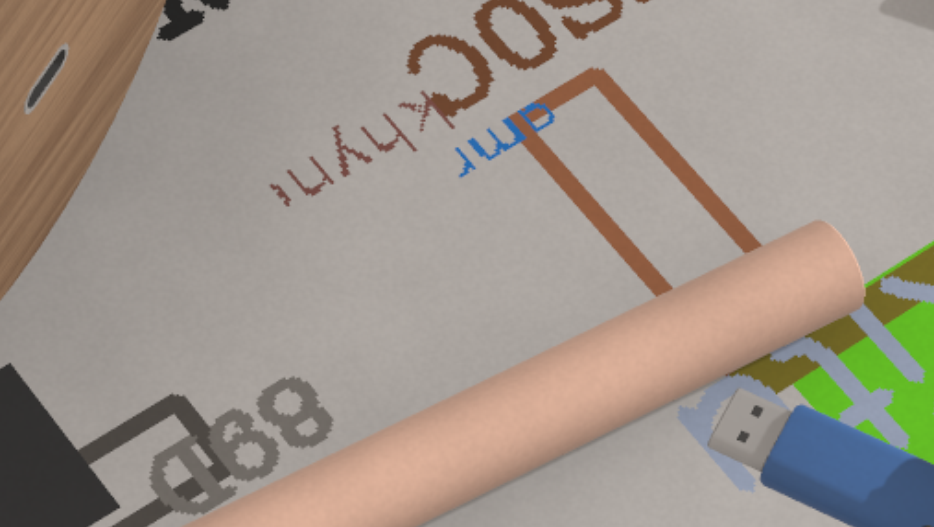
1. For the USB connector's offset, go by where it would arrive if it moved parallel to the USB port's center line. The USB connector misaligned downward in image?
Yes
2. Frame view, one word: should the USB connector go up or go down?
up
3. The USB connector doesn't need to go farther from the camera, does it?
No, it doesn't.
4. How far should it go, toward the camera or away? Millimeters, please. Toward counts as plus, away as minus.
+5.7 mm
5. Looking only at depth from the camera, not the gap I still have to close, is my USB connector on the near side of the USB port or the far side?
It's on the far side.
